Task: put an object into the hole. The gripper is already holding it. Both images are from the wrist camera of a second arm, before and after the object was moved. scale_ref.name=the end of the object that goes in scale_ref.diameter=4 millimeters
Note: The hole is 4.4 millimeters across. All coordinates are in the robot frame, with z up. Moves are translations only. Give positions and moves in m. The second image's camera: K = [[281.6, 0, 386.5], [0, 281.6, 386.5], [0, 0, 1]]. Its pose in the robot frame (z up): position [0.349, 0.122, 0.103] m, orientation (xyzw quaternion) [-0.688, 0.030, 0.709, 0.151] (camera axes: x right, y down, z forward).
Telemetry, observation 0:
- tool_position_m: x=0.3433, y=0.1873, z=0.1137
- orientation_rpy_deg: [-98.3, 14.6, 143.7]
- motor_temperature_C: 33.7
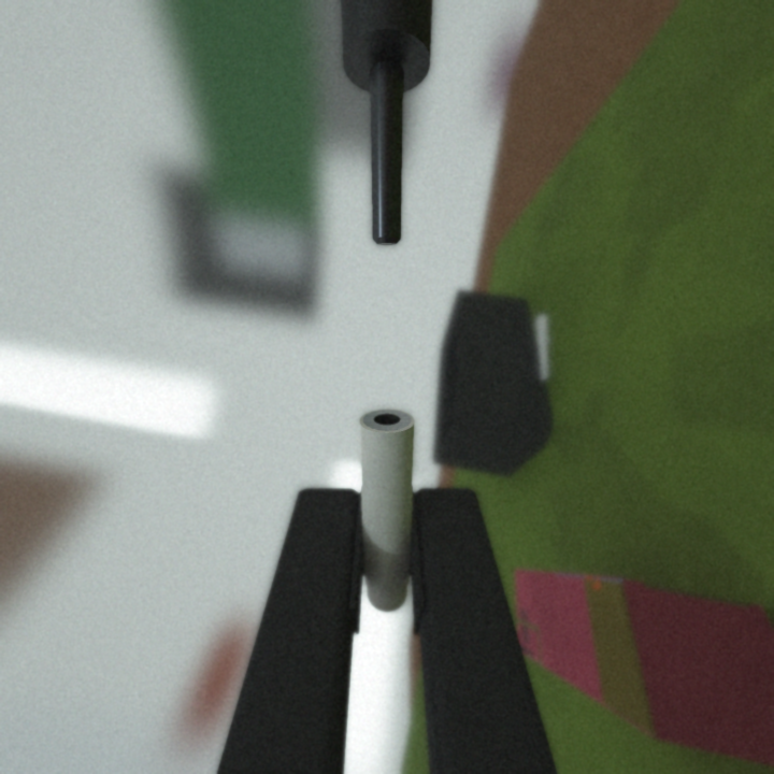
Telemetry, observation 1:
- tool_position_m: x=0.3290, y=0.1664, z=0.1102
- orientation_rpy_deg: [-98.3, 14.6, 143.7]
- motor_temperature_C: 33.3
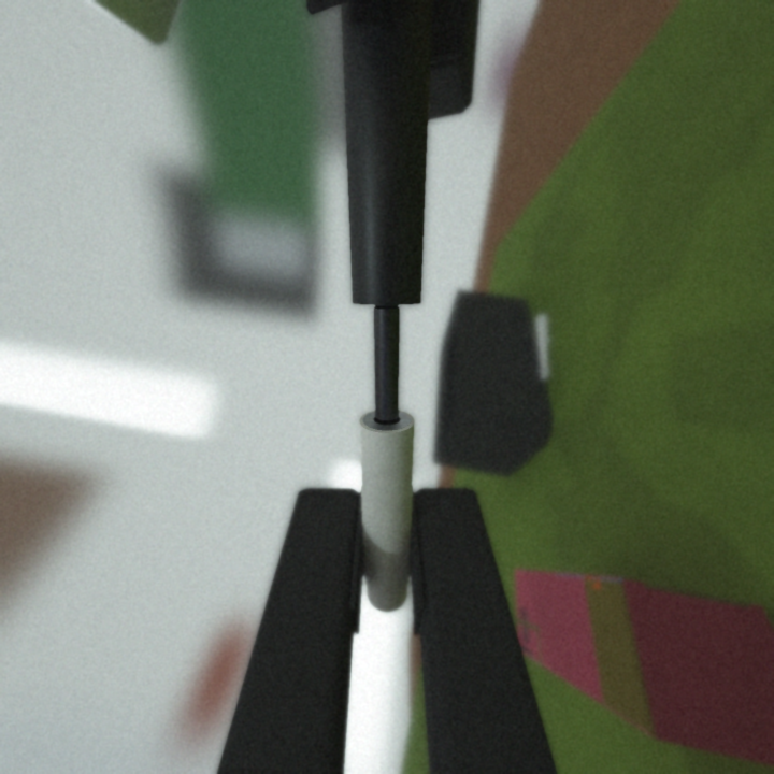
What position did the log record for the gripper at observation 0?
x=0.3433, y=0.1873, z=0.1137
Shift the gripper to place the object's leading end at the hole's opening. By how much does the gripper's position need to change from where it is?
x=0.0000, y=-0.0002, z=-0.0001
